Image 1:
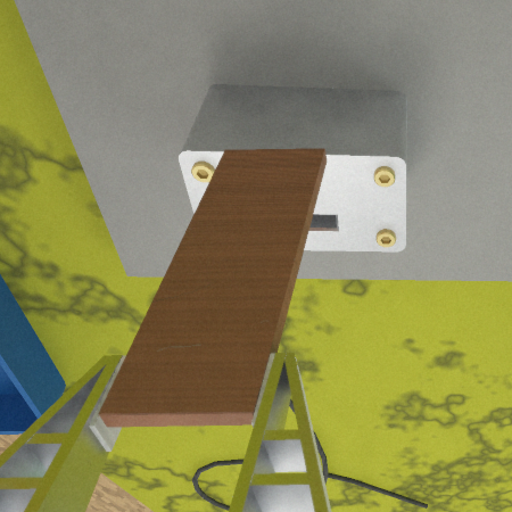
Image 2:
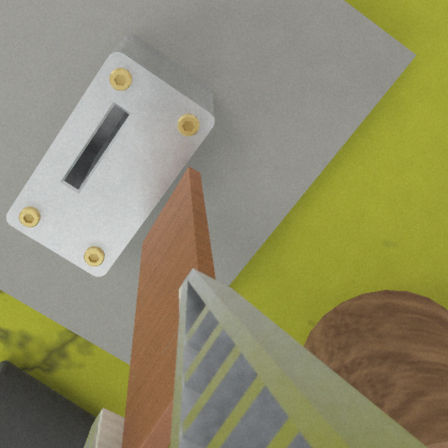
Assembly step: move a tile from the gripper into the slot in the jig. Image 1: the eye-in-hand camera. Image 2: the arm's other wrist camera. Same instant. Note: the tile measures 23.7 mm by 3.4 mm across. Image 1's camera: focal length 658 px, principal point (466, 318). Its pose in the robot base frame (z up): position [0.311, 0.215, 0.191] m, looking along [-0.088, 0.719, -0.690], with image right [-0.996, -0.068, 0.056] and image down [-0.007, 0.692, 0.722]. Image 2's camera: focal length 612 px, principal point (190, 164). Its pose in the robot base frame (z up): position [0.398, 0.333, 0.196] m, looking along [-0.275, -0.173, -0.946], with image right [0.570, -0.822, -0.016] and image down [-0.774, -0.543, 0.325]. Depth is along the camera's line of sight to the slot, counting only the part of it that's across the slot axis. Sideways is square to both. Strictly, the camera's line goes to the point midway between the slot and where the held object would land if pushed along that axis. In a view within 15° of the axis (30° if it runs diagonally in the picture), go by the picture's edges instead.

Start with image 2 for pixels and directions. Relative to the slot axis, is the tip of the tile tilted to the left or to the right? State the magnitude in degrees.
left, 2 degrees

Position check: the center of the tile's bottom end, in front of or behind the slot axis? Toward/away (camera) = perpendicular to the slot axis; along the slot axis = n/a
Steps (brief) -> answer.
Image 2: tip at (170, 207), slot at (95, 149)
Image 1: tip at (276, 154), slot at (289, 222)
Let g be the gap along the axis, d the offset away from image 2's camera, and s the offset to the right in image 2
s ≈ 22.7 mm
In image 2 it looks 4.2 mm out along the axis: 0.34 g + 0.92 d - 0.2 s = 4.2
In image 1 it looks -14.9 mm out along the axis: 0.63 g - 0.42 d - 0.65 s = -14.9
Solving: g = 4.9 mm, d = 7.7 mm
Final answer: behind

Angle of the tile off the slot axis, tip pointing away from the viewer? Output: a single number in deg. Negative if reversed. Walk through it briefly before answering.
If it were straight, the tile would be seen about 23° from end-on
It's seen about 22° from end-on
Its tail end leans 23 - 22 = 1° toward the viewer, so its tip points away from the viewer
Final answer: 1

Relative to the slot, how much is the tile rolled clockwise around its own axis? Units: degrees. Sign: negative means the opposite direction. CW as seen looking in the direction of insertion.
-4
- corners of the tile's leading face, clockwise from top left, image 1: (224, 149), (325, 147), (327, 160), (228, 161)
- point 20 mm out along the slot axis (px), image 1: (279, 271)
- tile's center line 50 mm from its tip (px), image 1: (224, 297)
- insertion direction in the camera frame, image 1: [-0.06, -0.72, 0.69]
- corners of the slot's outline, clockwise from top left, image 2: (114, 105), (129, 115), (78, 190), (63, 181)
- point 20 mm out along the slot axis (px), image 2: (81, 175)
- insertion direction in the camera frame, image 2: [0.02, -0.32, 0.95]
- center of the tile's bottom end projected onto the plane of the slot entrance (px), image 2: (171, 200)
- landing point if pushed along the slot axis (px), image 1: (279, 144)

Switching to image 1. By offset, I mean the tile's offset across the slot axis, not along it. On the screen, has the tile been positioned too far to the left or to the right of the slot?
It has been positioned too far to the left.

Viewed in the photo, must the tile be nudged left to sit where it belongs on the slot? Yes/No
No
